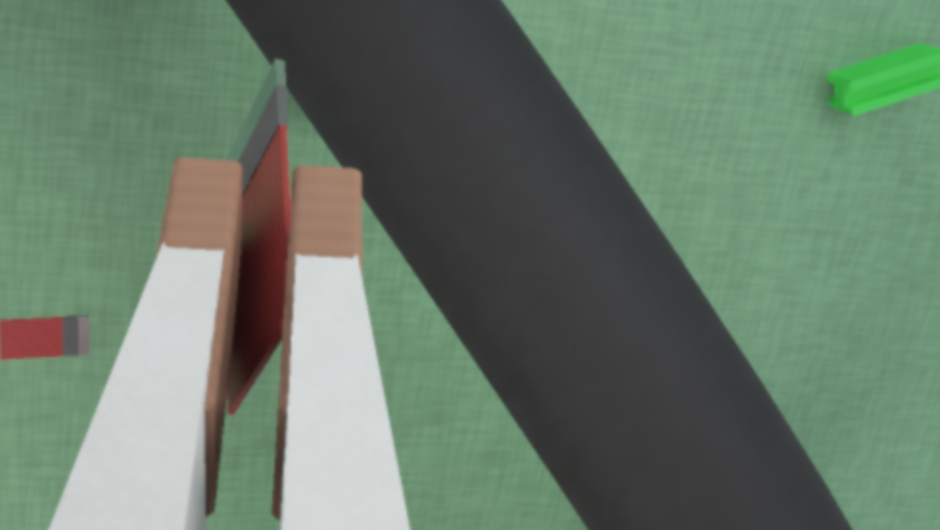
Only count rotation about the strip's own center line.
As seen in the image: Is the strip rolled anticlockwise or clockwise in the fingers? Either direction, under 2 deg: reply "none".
clockwise
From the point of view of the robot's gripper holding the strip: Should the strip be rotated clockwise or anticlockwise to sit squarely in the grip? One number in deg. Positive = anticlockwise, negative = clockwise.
18.6
